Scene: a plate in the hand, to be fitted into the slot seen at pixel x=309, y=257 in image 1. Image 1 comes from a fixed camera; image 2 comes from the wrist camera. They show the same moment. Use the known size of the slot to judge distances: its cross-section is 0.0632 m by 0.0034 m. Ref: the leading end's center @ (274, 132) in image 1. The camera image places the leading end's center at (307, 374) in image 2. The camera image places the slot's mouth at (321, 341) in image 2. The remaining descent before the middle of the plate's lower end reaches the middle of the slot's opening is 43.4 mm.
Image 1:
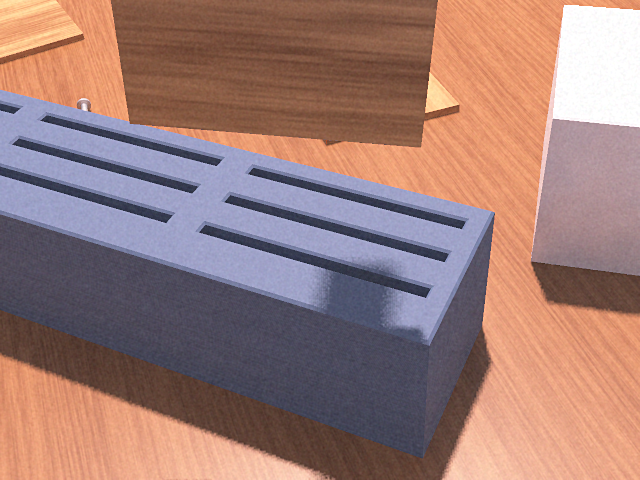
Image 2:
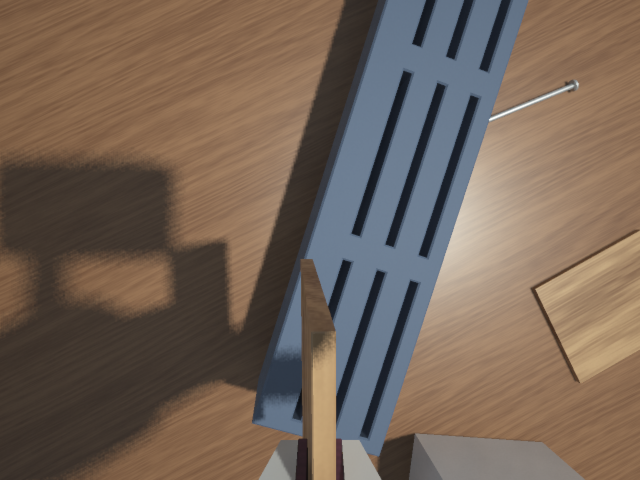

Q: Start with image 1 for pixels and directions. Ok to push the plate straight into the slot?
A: Not yet. Tilt the plate's tail end 3° left, pivoting on its leading end. Roll it 18° clockwise, as seen from its tail end. Shift the plate 5.9 mm right and 6.8 mm farther from the camera. Then guide it straight in.
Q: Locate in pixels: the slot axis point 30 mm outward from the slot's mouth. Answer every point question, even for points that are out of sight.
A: (303, 161)
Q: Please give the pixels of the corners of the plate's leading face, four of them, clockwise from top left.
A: (133, 116), (421, 139), (421, 148), (129, 124)
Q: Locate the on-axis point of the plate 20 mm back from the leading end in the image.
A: (273, 50)
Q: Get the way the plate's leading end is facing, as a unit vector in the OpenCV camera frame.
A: [-0.02, 0.73, 0.68]
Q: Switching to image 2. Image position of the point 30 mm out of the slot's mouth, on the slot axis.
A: (331, 371)
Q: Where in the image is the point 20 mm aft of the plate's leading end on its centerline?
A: (311, 415)
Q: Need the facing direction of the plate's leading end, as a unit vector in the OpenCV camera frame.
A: [-0.07, -0.12, 0.99]
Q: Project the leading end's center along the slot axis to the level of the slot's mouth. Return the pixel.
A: (300, 329)
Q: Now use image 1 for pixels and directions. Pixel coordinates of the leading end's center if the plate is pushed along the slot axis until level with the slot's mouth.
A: (287, 278)
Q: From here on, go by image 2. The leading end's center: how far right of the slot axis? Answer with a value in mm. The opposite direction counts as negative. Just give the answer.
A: -6.7
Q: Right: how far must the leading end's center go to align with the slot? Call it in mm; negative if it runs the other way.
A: 6.7
